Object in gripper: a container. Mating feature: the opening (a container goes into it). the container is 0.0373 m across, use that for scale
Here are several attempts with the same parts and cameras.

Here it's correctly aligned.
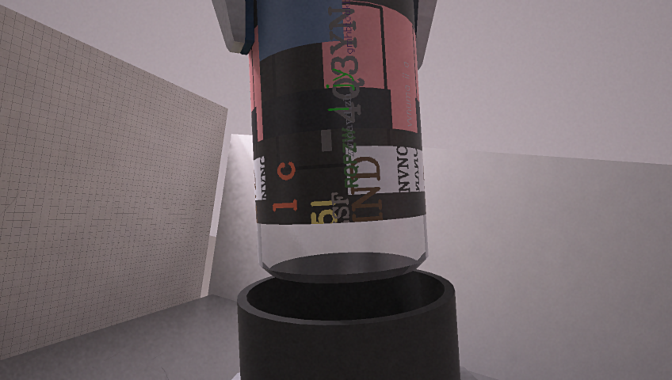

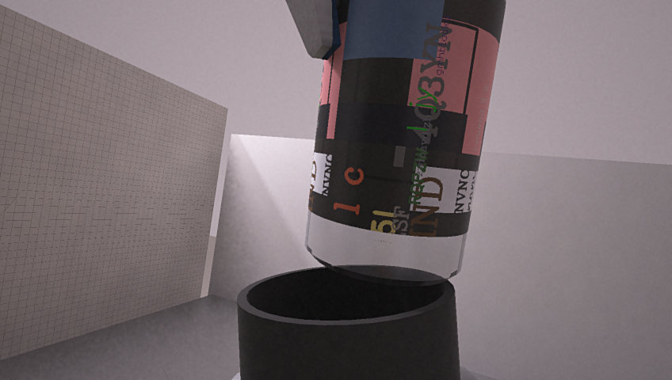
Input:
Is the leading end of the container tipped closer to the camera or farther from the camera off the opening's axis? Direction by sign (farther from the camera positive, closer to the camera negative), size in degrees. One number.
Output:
8
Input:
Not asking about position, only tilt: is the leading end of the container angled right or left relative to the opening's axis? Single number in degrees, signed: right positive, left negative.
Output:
-10
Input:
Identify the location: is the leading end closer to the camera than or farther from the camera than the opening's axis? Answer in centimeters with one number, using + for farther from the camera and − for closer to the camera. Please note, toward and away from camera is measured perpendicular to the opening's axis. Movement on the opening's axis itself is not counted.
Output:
0.7
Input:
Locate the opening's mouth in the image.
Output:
(344, 285)

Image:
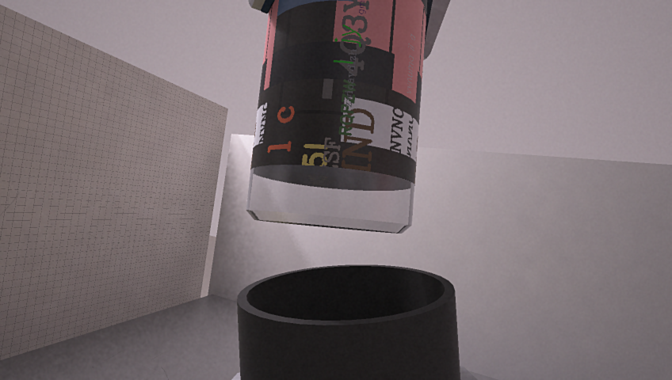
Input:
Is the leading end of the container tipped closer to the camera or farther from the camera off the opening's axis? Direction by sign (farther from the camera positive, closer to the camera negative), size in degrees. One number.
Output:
-4
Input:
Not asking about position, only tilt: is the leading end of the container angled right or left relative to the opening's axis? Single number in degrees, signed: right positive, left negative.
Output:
-8
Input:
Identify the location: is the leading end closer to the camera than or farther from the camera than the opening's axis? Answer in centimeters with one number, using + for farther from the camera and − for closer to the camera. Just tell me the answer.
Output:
0.1
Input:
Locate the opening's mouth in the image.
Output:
(344, 285)

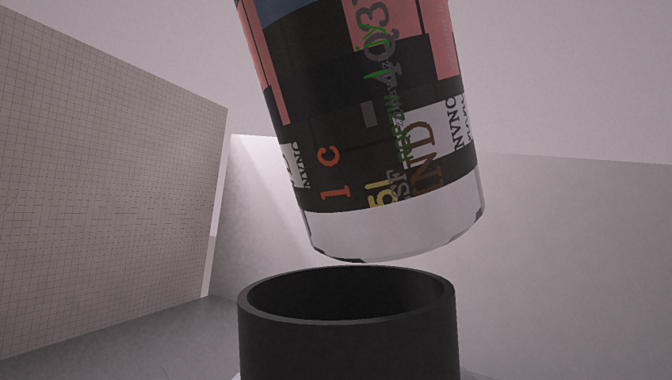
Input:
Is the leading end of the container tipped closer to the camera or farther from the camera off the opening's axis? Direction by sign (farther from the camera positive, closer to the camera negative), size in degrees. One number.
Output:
15
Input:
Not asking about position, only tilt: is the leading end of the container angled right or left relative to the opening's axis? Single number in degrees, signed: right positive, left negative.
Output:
11
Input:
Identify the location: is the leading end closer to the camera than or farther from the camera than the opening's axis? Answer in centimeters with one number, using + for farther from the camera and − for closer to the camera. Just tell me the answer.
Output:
-0.1
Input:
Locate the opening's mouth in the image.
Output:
(344, 285)

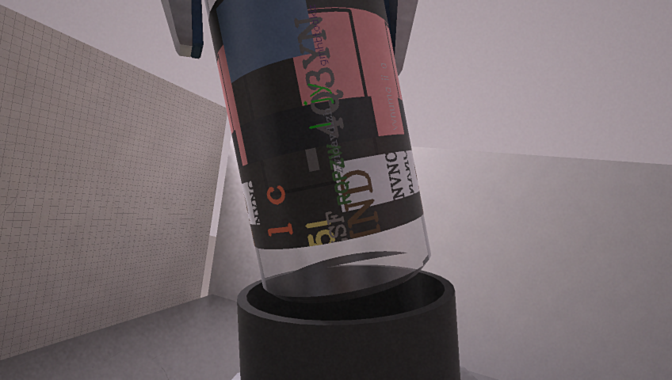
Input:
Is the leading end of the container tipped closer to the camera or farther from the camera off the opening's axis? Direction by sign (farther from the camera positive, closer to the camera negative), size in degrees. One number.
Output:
4
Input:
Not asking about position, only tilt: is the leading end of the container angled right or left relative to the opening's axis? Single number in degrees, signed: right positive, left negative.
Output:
8
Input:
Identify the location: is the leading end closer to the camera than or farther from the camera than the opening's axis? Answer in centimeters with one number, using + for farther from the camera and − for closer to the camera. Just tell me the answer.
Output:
0.0
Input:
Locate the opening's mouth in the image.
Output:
(344, 285)

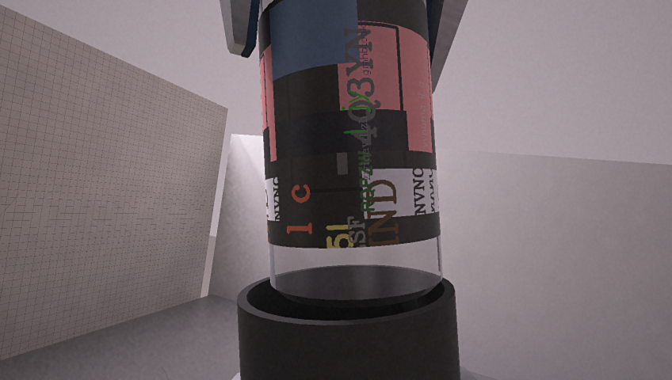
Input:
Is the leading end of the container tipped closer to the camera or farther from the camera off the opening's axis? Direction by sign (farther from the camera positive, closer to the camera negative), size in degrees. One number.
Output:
0
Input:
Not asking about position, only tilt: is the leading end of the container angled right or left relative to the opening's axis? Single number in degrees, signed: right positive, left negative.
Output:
0
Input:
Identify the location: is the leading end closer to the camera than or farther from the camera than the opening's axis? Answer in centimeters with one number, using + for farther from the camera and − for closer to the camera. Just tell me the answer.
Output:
-0.1
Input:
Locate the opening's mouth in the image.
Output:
(344, 285)

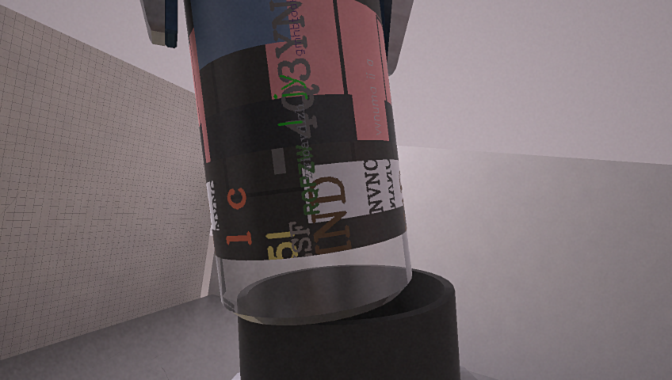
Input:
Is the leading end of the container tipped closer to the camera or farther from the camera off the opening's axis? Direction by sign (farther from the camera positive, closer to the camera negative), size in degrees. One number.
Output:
2
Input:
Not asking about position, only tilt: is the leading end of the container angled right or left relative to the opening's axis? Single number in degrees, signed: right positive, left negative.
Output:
4
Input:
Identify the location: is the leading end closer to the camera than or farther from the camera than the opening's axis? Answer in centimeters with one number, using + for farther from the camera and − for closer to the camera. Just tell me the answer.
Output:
-0.8
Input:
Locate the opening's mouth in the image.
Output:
(344, 285)

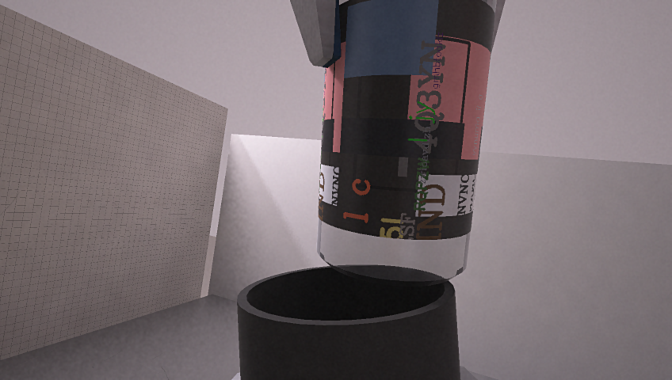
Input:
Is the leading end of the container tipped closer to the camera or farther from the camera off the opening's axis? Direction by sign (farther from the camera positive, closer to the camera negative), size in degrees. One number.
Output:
9
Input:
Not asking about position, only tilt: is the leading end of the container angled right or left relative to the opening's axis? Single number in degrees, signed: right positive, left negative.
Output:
-7
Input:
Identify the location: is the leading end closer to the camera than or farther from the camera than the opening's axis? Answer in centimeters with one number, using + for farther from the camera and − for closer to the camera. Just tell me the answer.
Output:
1.2
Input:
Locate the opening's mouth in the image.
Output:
(344, 285)
